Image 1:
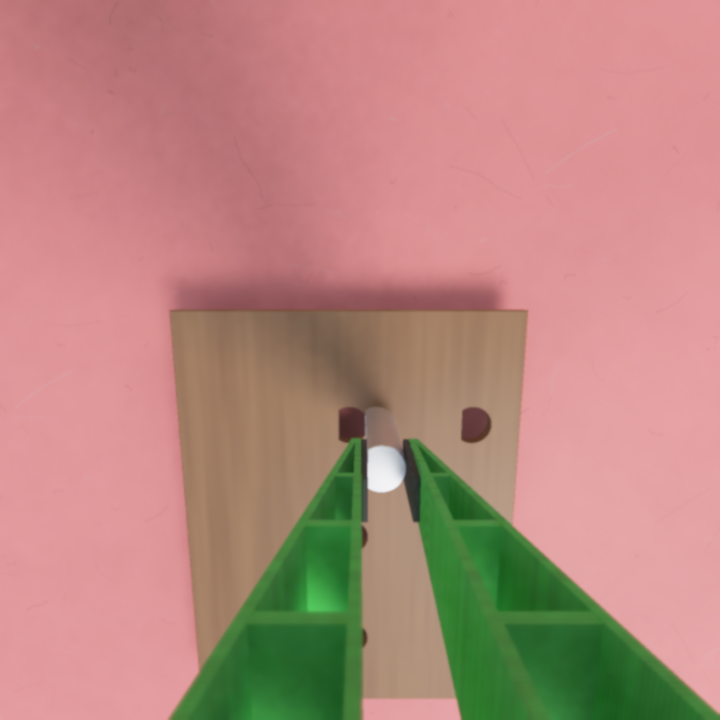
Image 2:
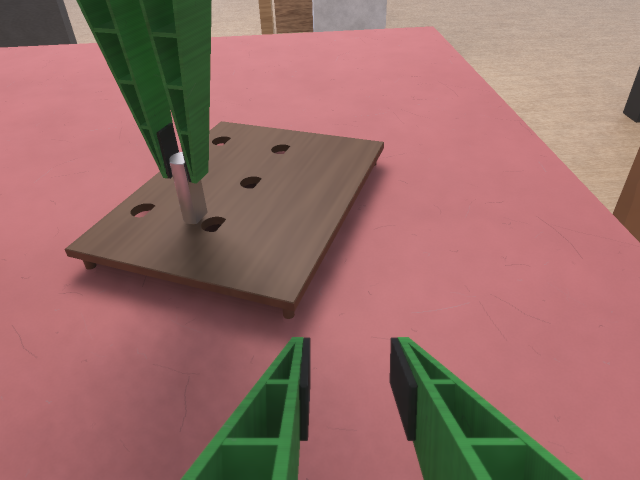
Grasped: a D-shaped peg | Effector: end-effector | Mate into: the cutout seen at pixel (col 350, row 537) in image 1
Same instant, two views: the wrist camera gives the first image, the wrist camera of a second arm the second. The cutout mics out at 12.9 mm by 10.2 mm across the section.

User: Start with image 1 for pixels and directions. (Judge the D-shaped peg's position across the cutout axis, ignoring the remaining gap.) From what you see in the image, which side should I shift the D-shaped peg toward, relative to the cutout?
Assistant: The left

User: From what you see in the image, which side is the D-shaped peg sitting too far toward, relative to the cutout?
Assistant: The right

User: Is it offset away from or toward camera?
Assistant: Toward

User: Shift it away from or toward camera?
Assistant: Away
